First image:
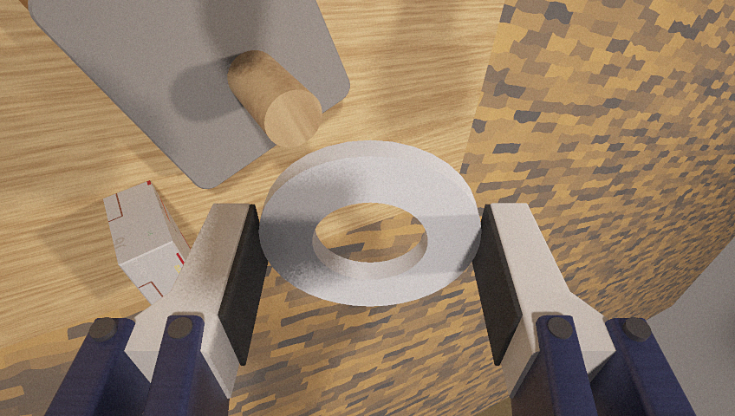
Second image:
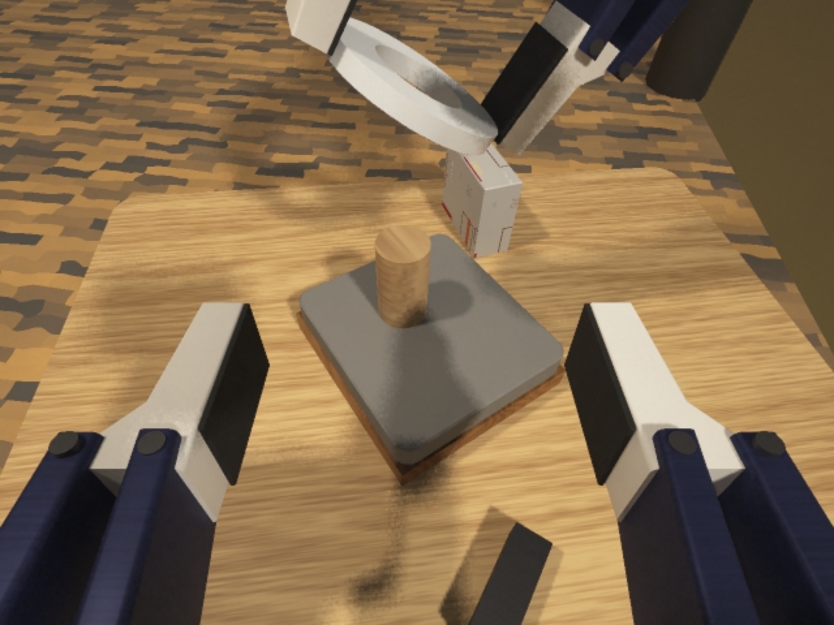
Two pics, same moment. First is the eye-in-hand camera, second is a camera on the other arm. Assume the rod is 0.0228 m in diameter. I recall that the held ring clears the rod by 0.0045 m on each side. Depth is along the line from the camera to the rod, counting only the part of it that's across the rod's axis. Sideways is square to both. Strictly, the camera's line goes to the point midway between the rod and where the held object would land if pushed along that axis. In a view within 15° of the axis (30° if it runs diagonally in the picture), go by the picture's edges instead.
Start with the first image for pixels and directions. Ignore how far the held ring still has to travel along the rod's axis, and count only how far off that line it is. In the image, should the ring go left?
No
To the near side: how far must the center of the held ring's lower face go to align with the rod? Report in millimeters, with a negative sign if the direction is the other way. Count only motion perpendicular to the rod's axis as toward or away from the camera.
3.1
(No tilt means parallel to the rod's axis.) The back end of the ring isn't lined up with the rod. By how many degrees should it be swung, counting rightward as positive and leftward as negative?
+28°
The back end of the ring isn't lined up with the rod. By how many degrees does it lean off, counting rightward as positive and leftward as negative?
-28°
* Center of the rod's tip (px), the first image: (294, 119)
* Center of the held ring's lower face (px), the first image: (370, 227)
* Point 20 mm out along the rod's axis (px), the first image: (318, 145)
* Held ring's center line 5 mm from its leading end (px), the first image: (370, 240)
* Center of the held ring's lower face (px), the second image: (409, 95)
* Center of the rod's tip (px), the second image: (402, 243)
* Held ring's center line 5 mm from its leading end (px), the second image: (417, 81)
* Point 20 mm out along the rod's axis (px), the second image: (403, 203)
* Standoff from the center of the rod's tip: 58.3 mm
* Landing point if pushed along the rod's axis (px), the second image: (407, 233)
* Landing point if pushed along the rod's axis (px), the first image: (288, 134)
